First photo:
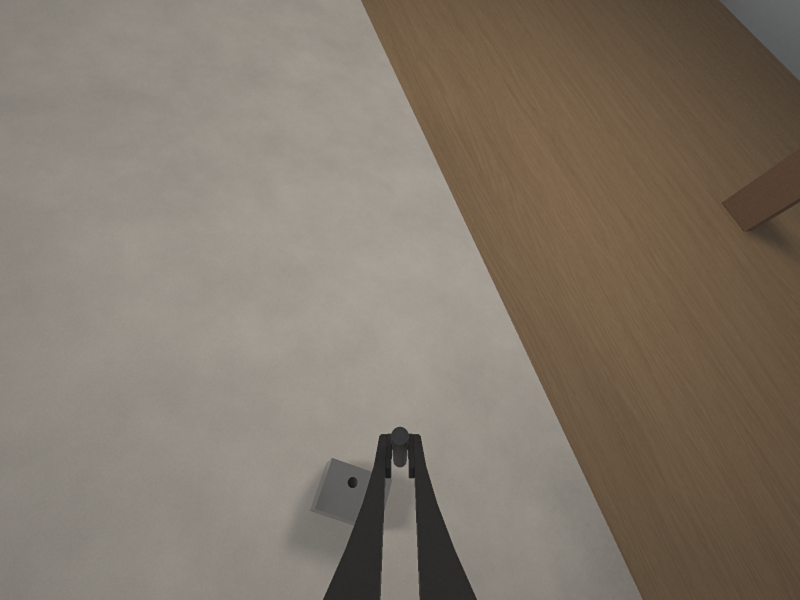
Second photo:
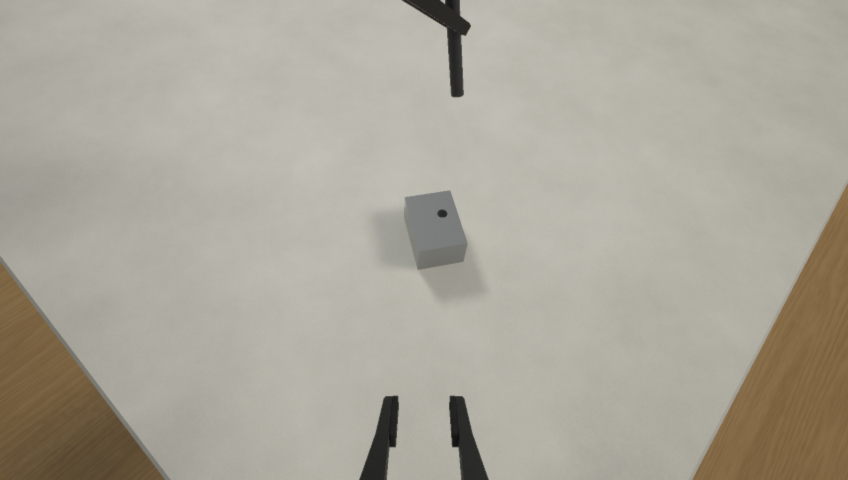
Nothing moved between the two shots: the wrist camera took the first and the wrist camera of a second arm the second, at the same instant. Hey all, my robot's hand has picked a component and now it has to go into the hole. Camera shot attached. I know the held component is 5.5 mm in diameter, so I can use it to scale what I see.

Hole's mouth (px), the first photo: x=352, y=482
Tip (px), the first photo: x=400, y=460
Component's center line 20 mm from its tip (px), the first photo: x=400, y=450
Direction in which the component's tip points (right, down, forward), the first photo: [0.00, 0.51, 0.86]
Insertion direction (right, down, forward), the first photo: [-0.32, 0.47, 0.82]
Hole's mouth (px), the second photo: x=442, y=213
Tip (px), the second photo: x=457, y=94
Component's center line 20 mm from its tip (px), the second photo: x=454, y=45
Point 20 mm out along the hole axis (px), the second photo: x=445, y=190
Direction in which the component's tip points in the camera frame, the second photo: [0.09, 0.76, 0.64]
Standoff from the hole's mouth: 83 mm
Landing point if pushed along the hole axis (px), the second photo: x=441, y=213
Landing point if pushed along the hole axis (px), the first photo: x=352, y=483
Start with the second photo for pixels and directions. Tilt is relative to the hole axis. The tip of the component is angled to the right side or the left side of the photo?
It is angled to the right side.
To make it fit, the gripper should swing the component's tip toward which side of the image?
Left
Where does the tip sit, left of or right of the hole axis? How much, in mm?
0 mm
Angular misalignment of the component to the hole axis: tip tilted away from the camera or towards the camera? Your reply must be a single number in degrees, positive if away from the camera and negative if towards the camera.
-16
